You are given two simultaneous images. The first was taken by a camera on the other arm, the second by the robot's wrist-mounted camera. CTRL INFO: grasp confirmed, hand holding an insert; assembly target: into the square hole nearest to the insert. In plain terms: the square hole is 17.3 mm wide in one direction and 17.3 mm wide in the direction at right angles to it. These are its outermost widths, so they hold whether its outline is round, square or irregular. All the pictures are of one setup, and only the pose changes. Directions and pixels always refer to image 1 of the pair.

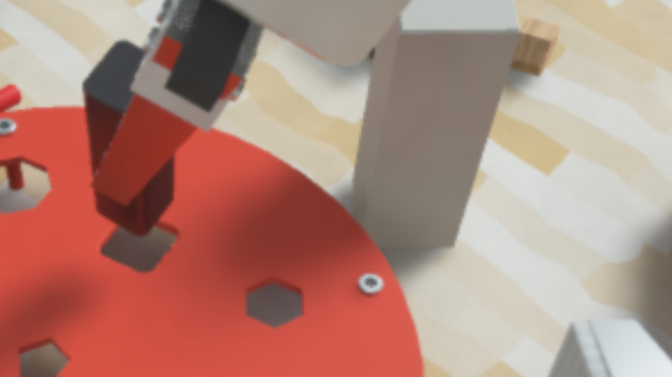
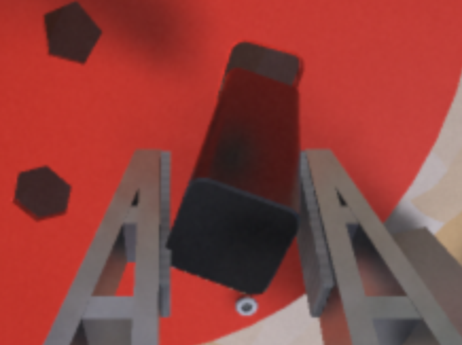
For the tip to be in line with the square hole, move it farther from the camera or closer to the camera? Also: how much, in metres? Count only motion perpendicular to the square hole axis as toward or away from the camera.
0.0040 m farther

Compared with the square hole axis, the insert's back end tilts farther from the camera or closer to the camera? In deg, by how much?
12 deg closer

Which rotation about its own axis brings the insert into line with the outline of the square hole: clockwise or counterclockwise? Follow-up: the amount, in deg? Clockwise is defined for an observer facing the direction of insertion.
2 deg counterclockwise
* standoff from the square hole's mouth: 0.0190 m

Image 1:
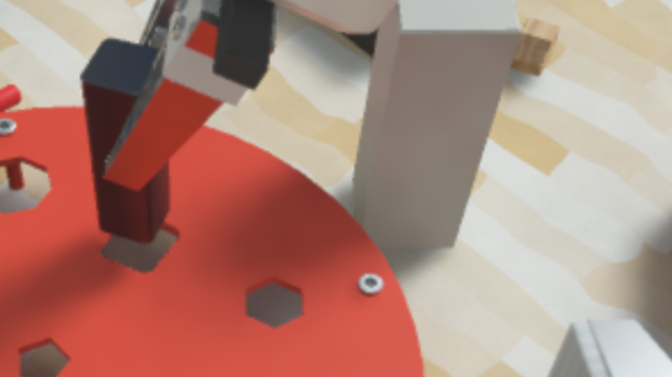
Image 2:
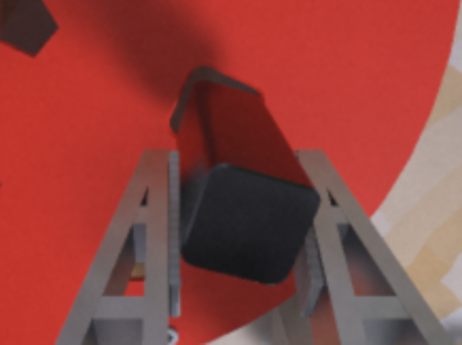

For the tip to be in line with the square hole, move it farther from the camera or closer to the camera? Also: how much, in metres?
0.0003 m closer

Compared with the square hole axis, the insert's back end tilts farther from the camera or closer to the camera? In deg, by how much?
0 deg

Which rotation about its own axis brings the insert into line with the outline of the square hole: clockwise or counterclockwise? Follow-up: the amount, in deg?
9 deg clockwise
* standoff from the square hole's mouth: 0.0090 m
